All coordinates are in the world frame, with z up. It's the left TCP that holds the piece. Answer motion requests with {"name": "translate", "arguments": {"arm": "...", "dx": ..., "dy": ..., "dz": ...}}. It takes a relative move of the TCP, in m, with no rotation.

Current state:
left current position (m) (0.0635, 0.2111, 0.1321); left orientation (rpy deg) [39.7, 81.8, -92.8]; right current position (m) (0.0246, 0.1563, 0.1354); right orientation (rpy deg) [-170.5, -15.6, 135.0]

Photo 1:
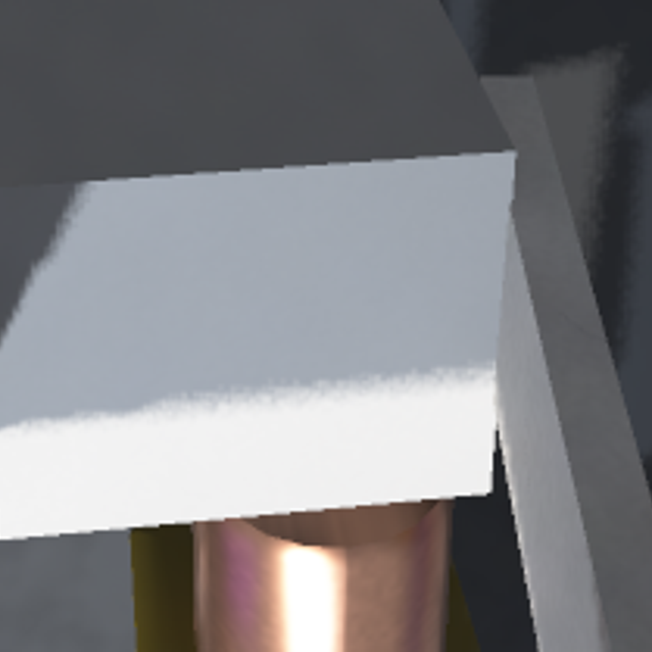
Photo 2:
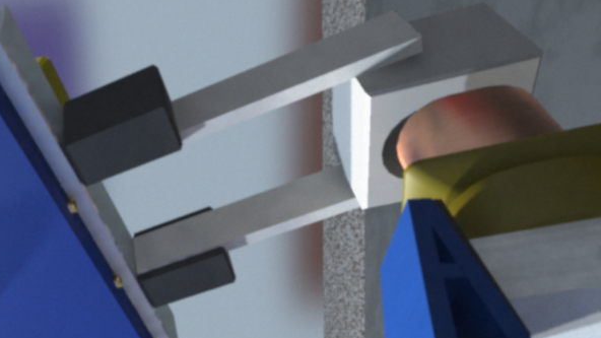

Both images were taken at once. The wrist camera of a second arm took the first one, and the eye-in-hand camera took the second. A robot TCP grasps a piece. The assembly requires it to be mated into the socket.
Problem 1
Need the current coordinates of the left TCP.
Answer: (0.0635, 0.2111, 0.1321)
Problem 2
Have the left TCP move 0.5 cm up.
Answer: {"name": "translate", "arguments": {"arm": "left", "dx": 0.0000, "dy": 0.0000, "dz": 0.0050}}
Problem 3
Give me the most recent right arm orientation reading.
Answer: [-170.5, -15.6, 135.0]
